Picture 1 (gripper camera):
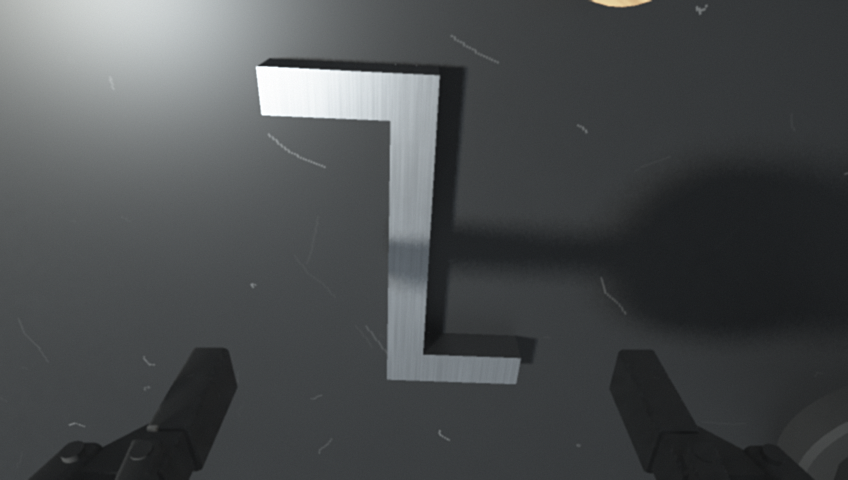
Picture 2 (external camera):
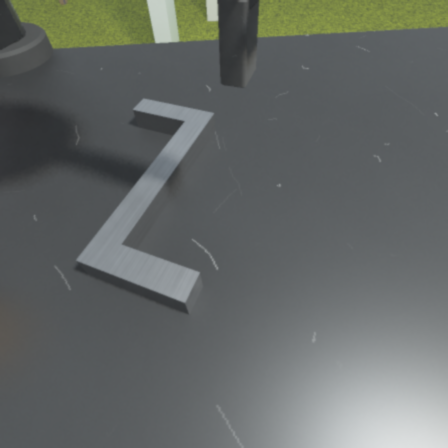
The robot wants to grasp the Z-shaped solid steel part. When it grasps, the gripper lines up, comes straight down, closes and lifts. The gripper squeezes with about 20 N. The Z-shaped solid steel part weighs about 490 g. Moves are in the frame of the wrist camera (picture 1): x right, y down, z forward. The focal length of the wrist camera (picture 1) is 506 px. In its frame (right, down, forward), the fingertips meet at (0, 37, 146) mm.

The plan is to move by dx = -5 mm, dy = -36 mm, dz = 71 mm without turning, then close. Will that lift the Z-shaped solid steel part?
Yes.
